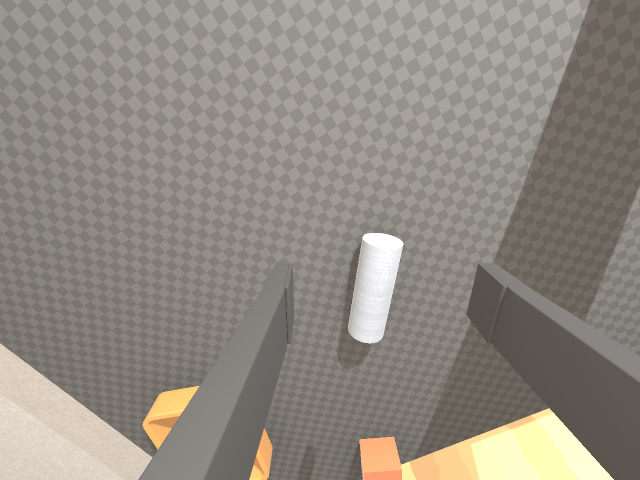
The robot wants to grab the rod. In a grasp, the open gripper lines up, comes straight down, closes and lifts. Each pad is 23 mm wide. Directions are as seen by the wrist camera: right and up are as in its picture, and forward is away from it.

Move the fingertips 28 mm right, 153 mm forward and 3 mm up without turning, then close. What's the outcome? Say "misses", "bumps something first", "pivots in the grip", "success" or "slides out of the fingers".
success

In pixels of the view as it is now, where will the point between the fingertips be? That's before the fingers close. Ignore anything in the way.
(377, 258)

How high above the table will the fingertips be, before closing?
11 mm

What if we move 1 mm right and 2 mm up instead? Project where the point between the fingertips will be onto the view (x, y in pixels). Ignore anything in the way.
(386, 283)

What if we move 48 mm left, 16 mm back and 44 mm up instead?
(246, 164)

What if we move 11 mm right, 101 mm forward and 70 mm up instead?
(368, 169)

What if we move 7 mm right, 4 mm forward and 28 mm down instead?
(398, 359)

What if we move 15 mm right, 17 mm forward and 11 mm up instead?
(409, 259)

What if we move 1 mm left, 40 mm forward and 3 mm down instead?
(365, 282)

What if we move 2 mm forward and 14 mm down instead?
(381, 326)
